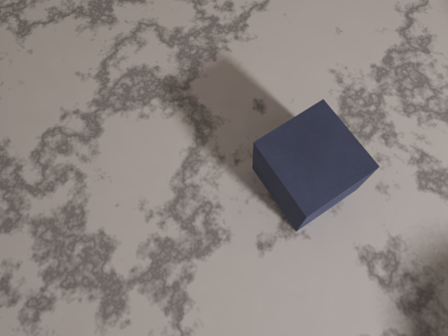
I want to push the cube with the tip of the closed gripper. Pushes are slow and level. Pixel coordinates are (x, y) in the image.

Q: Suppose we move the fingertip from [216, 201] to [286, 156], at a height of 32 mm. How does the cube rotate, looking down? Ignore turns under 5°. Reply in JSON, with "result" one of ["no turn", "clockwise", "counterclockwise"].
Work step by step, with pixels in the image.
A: In the image, it goes mostly right.
The center of mass is at [309, 167].
The push's line passes above the center of mass.
Pushing right, above the center of mass, turns it clockwise.
Answer: {"result": "clockwise"}
